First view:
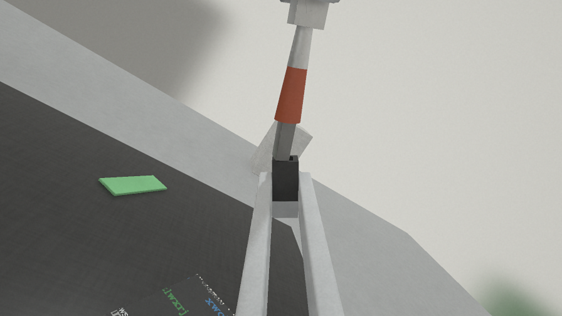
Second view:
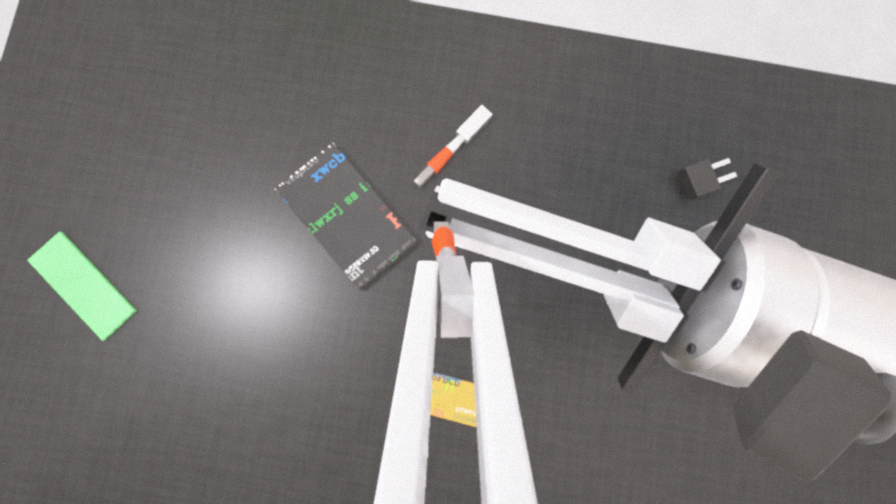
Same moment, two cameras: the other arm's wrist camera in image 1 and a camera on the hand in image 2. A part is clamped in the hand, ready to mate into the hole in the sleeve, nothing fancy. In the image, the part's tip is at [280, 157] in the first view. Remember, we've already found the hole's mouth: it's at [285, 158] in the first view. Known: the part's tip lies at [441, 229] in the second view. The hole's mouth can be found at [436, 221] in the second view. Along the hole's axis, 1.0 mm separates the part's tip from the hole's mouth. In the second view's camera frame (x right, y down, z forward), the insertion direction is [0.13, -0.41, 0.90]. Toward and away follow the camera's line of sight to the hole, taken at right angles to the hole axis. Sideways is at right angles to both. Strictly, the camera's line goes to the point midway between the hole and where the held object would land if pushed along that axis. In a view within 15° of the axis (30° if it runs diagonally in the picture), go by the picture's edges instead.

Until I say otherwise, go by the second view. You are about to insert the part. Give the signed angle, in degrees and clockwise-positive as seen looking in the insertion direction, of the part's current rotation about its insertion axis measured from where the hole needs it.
-17.4°

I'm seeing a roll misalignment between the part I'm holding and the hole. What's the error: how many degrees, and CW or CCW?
17.4° CCW

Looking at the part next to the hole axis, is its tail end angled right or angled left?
right

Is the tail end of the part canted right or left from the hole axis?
right

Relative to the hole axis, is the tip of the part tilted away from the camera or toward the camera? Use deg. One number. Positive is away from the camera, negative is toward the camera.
10.4

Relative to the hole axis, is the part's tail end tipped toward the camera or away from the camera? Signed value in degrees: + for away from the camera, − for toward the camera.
-10.4

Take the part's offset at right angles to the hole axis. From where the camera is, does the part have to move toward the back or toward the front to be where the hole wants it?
front

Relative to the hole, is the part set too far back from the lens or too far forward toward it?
Too far back from the lens, 2.0 mm.

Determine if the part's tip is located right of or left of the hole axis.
right

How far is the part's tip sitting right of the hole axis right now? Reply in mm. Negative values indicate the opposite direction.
3.0
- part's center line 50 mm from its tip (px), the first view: [303, 32]
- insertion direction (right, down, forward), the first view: [0.00, 0.97, 0.25]
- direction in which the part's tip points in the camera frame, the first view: [-0.17, 0.90, 0.39]
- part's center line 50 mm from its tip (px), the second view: [449, 271]
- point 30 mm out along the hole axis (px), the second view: [422, 251]
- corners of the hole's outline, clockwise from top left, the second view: [430, 210], [446, 216], [441, 231], [425, 225]
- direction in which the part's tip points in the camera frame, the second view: [-0.06, -0.31, 0.95]
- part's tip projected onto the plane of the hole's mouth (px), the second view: [441, 228]
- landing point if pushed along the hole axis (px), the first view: [280, 160]
